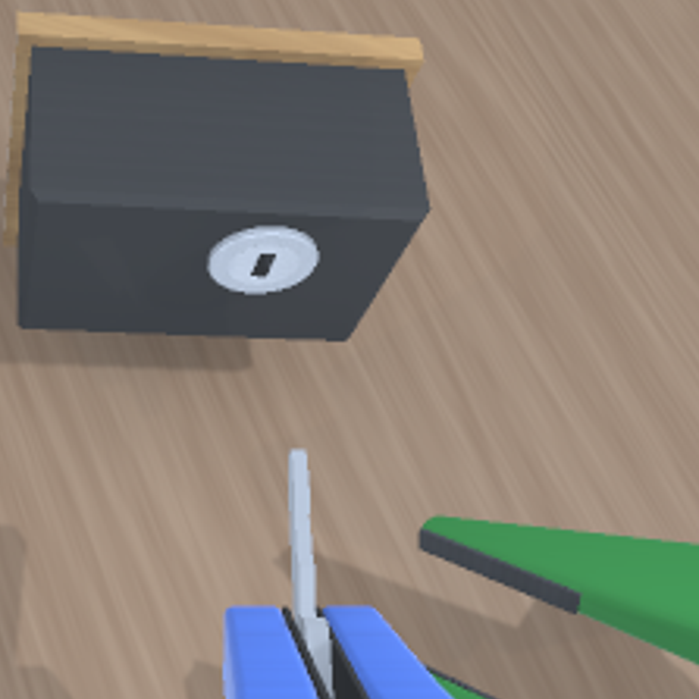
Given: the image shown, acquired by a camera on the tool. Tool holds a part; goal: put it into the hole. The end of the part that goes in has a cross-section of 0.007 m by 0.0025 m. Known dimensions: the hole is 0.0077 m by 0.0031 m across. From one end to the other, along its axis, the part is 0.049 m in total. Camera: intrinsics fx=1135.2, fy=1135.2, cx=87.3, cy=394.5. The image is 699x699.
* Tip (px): [297, 452]
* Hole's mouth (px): [263, 265]
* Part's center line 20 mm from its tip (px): [302, 564]
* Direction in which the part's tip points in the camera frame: [0.04, -0.88, 0.47]
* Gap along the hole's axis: 37.8 mm
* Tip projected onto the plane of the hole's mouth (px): [277, 264]
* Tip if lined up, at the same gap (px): [282, 453]
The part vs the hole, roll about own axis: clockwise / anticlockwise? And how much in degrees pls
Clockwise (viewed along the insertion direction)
Can't tell exactly from this view: probably between 19 deg clockwise and 16 deg anticlockwise. I'd look again from closer, or from another side.
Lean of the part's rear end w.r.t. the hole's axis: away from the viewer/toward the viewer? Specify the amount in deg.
Toward, 2 deg
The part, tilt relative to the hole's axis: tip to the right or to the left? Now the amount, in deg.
Right, 3 deg
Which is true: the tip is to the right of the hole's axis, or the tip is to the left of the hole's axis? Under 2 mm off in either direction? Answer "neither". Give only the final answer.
Right
